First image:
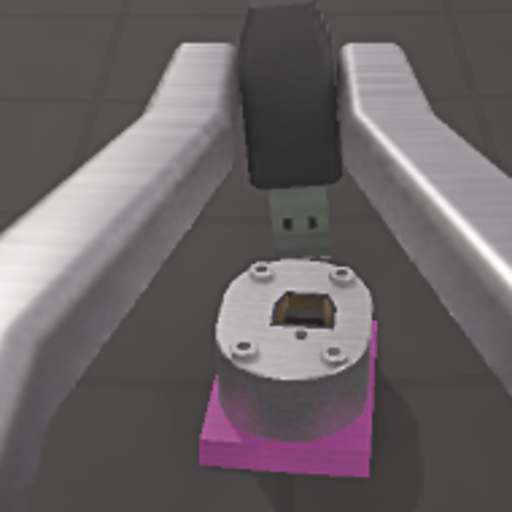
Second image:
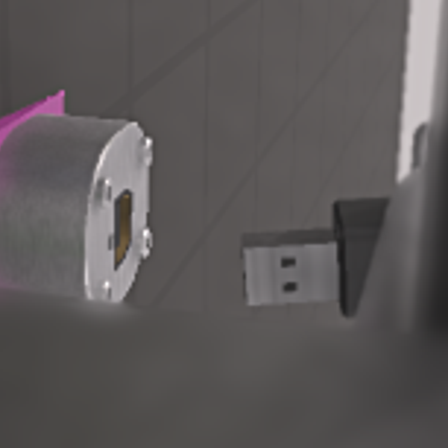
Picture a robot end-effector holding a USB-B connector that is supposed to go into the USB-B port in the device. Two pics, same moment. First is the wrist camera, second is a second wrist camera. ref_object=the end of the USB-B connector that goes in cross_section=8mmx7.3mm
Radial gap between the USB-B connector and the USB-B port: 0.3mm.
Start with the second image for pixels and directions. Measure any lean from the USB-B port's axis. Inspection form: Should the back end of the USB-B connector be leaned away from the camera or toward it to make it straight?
The back end should be leaned 7.2° toward the camera.

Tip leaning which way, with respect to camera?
Toward the camera.

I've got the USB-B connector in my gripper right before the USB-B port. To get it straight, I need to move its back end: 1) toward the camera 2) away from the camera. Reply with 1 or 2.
1

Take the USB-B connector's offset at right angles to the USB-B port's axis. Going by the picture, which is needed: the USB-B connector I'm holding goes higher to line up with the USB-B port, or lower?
higher

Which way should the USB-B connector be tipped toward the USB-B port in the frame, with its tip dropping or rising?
rising

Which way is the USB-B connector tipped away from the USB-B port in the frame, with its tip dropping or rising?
dropping

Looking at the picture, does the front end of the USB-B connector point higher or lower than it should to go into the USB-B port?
lower

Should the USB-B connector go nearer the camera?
No

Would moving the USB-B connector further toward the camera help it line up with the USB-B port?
No
